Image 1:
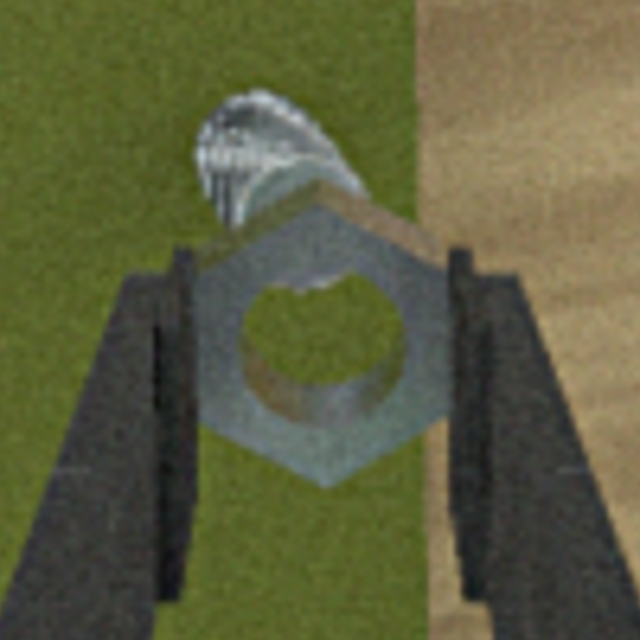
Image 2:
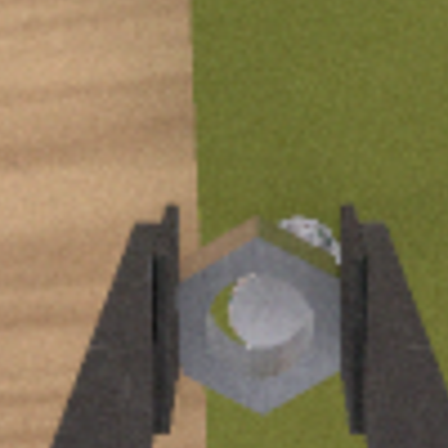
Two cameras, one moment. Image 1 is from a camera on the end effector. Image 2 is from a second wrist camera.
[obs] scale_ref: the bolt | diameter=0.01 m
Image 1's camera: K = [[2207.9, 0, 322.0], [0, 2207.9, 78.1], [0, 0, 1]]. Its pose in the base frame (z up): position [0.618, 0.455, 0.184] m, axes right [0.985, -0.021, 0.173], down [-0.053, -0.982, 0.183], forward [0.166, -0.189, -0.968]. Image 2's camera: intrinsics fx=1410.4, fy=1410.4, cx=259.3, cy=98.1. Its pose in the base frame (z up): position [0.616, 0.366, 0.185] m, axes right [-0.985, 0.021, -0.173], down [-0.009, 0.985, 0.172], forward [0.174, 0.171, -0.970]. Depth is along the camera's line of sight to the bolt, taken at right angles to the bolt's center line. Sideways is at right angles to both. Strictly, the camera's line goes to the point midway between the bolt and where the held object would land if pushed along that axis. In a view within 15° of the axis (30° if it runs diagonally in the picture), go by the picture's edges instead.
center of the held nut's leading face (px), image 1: (322, 309)
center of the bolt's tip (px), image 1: (304, 224)
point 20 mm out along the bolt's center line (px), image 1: (358, 305)
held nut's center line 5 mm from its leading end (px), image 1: (322, 331)
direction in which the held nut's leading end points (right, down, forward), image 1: [0.00, -0.18, 0.98]
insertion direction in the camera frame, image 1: [-0.17, -0.18, 0.97]
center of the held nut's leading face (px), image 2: (259, 299)
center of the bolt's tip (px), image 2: (271, 313)
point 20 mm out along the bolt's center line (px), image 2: (237, 379)
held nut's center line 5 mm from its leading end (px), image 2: (259, 315)
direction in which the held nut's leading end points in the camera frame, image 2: [0.00, -0.18, 0.98]
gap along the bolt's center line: 0.7 cm
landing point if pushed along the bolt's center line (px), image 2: (271, 278)
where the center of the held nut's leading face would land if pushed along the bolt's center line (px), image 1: (304, 279)
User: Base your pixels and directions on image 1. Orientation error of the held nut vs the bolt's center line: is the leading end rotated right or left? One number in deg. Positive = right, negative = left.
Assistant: 10
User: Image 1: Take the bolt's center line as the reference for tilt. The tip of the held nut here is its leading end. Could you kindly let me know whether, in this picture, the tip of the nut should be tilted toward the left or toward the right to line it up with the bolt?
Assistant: The tip should be tilted toward the left.
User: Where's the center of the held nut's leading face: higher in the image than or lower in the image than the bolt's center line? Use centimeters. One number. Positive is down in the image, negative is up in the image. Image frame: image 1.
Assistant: 0.4
